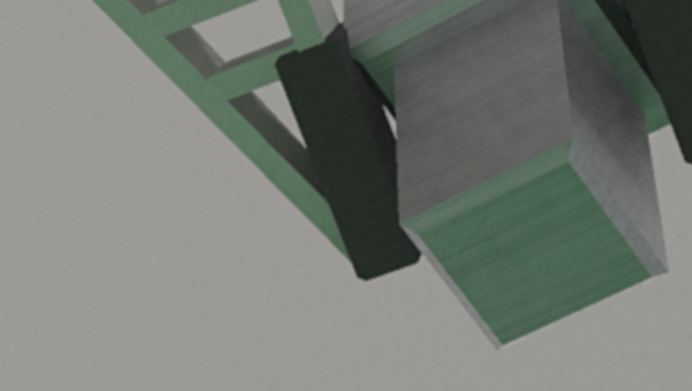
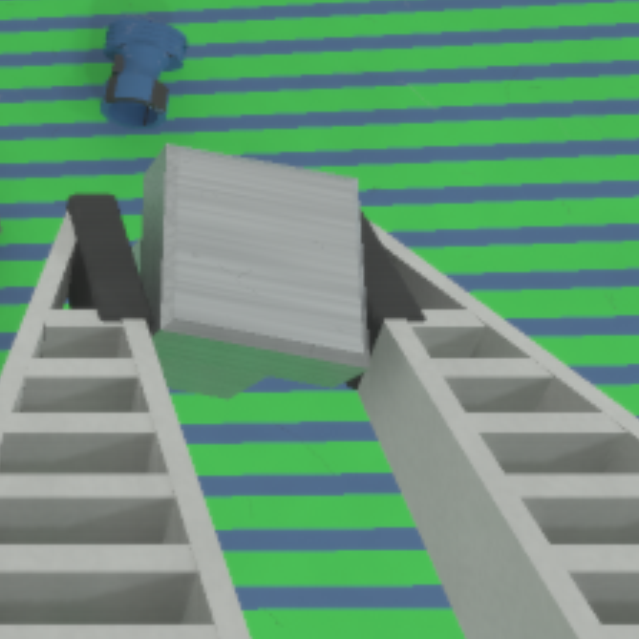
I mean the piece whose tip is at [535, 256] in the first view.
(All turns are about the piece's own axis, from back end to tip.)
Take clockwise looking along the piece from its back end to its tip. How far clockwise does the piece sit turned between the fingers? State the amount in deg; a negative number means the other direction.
10

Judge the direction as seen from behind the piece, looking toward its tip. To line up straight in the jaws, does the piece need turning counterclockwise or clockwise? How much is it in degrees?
counterclockwise, 10 deg
